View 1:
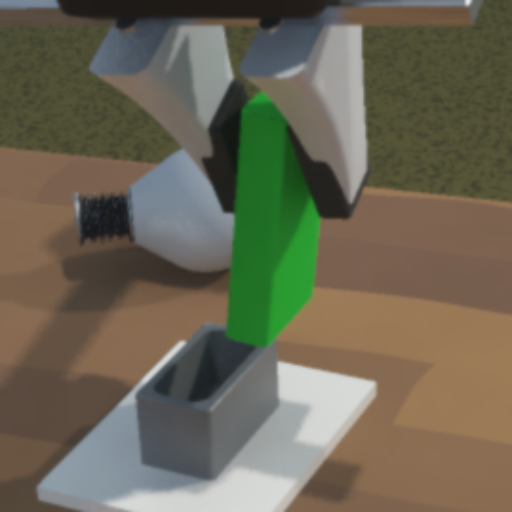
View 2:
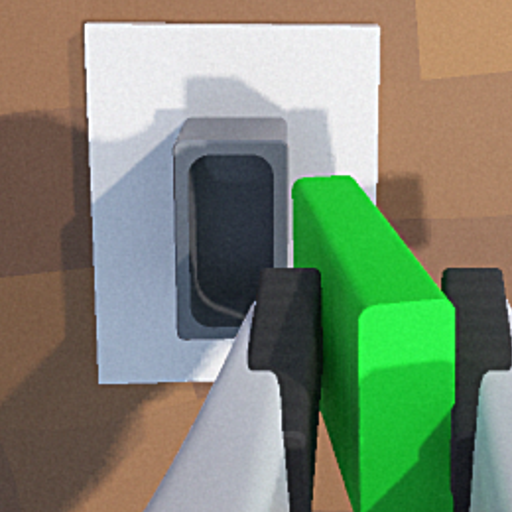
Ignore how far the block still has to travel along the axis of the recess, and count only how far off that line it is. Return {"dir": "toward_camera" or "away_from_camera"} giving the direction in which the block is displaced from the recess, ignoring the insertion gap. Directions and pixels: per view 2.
{"dir": "toward_camera"}
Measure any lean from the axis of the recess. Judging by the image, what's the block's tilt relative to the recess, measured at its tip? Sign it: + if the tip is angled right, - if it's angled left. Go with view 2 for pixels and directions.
-6°
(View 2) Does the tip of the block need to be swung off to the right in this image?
Yes.
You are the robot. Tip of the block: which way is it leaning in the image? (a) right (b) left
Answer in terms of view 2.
b
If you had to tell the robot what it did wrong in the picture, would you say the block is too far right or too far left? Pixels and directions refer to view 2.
I'd say it's too far right.
